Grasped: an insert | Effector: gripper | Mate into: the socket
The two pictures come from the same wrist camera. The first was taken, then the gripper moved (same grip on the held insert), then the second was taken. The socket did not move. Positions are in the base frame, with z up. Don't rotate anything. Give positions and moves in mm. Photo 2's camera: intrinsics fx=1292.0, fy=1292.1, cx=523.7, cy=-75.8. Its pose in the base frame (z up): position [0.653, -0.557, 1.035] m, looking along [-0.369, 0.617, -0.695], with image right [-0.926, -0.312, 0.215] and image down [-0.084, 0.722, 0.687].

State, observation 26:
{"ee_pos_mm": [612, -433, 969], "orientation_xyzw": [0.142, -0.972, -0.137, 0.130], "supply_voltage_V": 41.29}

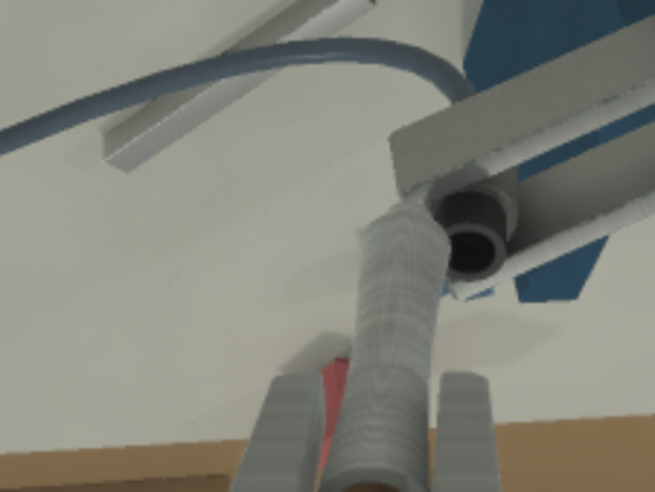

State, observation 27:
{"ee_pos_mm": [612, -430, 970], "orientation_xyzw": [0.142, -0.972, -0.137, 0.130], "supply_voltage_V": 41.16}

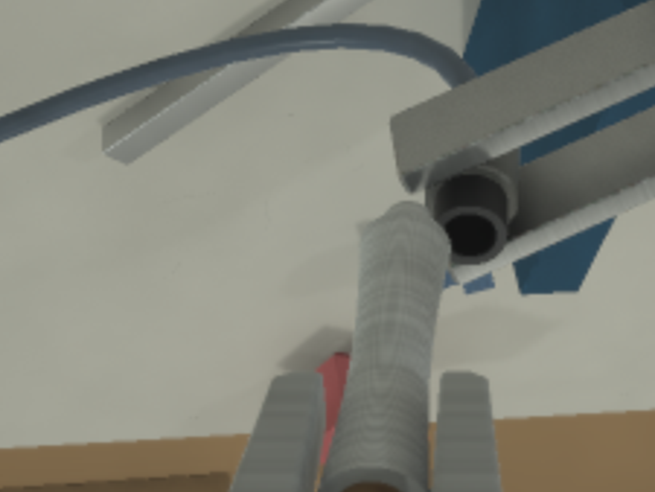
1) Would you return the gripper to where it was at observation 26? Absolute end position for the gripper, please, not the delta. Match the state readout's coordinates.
[612, -433, 969]
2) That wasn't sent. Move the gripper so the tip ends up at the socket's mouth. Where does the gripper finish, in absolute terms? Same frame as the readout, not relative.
[604, -430, 972]
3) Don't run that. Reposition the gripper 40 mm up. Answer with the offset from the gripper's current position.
[0, 0, 40]
